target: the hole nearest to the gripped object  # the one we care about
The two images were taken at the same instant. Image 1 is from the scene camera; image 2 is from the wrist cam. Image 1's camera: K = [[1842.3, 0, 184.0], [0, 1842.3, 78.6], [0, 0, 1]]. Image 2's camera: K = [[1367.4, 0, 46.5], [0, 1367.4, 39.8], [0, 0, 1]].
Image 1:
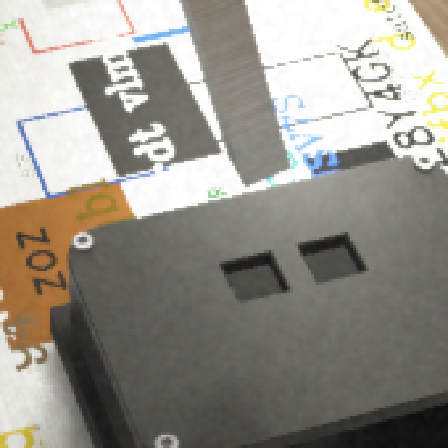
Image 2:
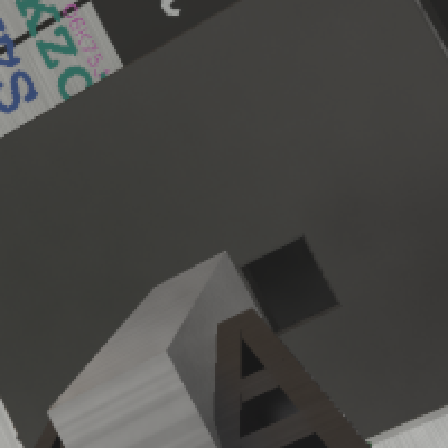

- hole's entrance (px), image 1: (255, 276)
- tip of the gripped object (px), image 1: (259, 162)
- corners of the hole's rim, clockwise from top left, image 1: (221, 264), (269, 252), (288, 289), (239, 301)
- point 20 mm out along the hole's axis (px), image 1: (258, 222)
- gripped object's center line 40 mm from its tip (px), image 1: (223, 40)
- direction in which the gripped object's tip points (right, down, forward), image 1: [0.22, 0.71, 0.67]
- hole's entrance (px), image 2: (287, 286)
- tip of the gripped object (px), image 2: (209, 305)
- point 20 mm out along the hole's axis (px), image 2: (256, 308)
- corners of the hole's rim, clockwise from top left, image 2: (239, 267), (301, 237), (337, 304), (273, 334)
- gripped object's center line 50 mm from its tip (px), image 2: (177, 368)
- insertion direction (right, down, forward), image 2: [0.42, -0.02, 0.91]
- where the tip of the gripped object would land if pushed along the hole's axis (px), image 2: (289, 253)
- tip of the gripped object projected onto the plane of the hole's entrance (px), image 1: (250, 293)

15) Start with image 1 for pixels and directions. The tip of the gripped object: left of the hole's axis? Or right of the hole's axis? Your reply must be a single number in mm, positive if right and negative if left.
-0.9

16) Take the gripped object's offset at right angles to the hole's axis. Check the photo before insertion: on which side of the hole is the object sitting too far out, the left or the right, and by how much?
The left, 0.9 mm

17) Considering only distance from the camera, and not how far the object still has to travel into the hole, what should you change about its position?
Move it farther from the camera

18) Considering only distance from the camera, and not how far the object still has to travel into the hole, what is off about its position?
It is too close to the camera

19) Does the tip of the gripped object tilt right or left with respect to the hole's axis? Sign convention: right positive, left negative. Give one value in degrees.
14

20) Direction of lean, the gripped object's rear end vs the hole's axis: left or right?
left

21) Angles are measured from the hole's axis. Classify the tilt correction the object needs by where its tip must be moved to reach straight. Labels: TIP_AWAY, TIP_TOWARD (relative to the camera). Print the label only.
TIP_TOWARD
